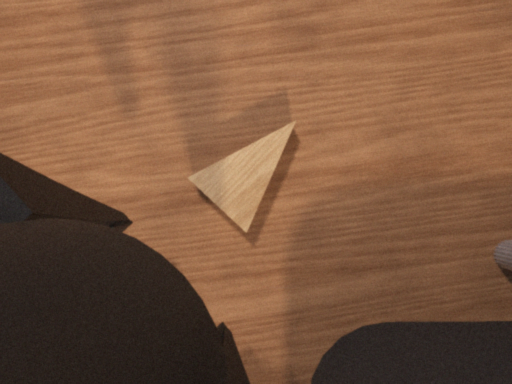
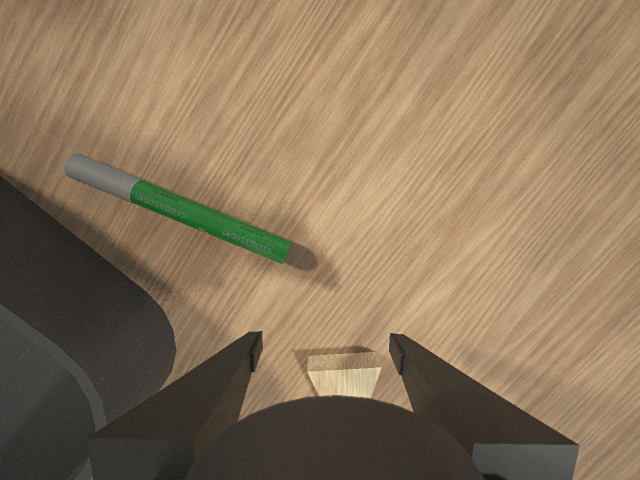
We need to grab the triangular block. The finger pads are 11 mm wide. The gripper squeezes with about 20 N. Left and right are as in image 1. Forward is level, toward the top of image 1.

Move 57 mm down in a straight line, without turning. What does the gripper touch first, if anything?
The table
